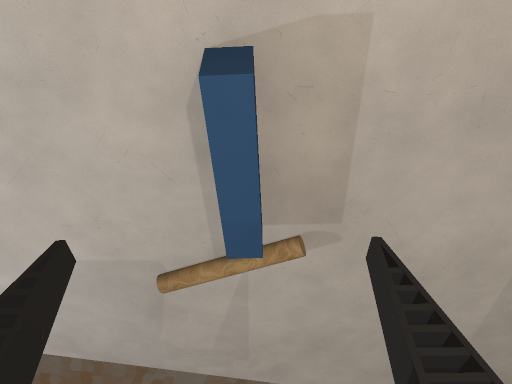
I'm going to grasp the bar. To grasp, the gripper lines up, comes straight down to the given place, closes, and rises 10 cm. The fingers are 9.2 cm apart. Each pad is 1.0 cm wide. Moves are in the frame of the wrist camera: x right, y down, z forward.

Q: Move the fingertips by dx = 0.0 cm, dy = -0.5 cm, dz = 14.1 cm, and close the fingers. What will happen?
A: It's held firmly, and lifts cleanly.

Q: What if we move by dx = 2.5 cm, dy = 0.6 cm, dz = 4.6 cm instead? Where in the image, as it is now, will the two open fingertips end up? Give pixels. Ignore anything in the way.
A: (180, 247) and (395, 245)

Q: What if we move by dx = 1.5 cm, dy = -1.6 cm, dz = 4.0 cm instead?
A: (153, 197) and (377, 194)

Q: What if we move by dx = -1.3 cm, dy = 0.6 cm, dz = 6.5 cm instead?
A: (108, 242) and (301, 240)

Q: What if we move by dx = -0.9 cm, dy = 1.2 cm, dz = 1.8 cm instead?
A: (70, 276) and (328, 273)

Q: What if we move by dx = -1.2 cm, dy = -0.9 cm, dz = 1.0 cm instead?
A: (48, 220) and (323, 217)

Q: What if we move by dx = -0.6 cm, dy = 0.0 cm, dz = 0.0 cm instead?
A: (51, 250) and (349, 247)
